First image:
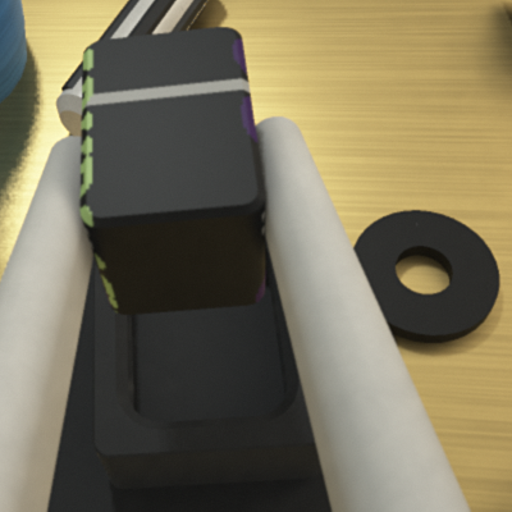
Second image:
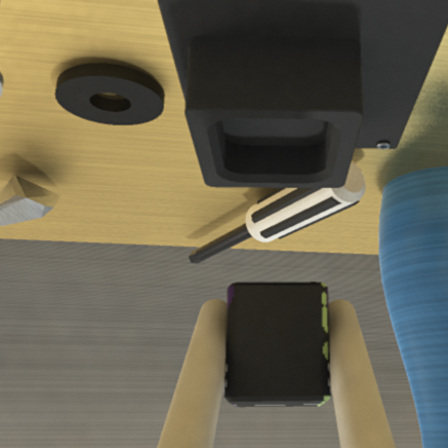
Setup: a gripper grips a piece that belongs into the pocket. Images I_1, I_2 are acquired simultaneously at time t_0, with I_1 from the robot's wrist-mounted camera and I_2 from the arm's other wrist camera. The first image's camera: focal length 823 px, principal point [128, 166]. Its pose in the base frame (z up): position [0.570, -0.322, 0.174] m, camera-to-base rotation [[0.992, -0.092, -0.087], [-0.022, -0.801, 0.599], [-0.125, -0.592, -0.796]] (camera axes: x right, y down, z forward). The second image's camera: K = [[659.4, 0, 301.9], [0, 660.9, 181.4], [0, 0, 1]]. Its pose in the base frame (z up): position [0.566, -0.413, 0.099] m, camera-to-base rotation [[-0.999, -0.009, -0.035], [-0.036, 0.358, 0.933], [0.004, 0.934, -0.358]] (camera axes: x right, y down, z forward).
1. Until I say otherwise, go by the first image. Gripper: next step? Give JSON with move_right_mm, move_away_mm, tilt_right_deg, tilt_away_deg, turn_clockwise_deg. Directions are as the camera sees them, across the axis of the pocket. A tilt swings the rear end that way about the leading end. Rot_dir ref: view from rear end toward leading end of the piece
{"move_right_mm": 1.2, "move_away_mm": 2.1, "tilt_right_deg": 0, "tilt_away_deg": 0, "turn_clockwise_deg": 0}
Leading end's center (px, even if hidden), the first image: [181, 219]
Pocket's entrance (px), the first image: [200, 316]
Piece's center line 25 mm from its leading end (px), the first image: [165, 114]
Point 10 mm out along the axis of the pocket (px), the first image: [197, 291]
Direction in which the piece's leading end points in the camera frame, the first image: [0.13, 0.59, 0.79]
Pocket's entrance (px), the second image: [274, 154]
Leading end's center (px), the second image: [277, 295]
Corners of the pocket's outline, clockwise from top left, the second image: [213, 121], [335, 123], [324, 181], [225, 180]
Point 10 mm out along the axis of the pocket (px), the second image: [274, 189]
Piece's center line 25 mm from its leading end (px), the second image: [277, 404]
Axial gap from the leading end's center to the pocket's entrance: 37.9 mm
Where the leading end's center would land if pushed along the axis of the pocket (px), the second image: [279, 151]
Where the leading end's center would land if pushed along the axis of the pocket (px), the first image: [195, 327]
